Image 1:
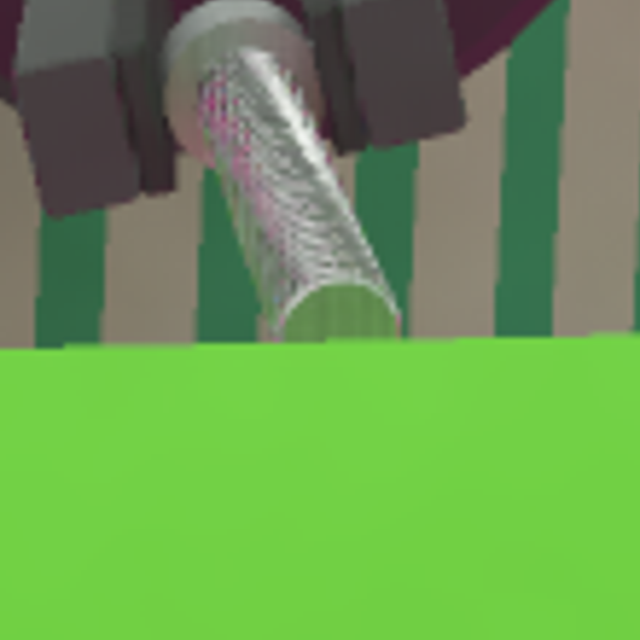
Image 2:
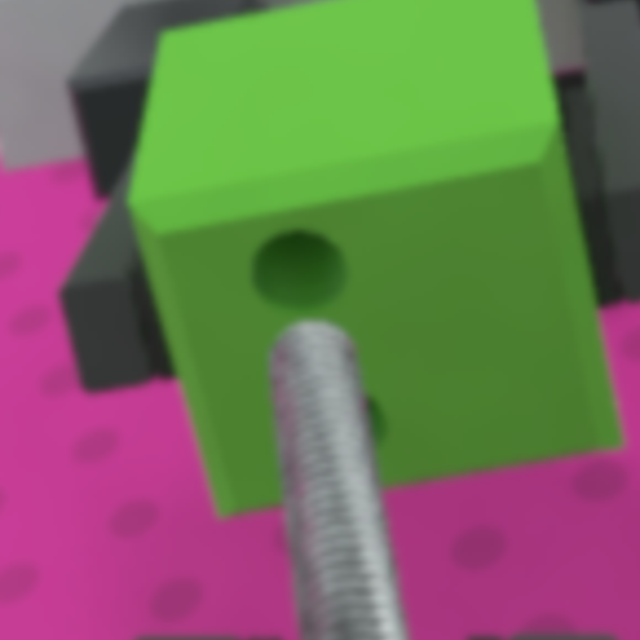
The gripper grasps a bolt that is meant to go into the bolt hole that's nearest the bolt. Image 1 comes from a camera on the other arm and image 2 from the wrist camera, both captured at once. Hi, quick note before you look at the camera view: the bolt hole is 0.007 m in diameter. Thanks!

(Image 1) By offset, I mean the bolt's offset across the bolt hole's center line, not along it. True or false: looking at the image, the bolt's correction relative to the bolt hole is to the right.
True
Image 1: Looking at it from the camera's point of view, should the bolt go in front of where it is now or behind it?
behind
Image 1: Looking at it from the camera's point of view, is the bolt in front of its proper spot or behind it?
front
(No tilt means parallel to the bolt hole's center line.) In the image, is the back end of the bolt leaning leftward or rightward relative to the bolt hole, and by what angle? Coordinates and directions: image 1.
Leftward, 6°
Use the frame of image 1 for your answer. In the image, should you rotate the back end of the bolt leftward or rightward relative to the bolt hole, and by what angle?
Rightward, 6°
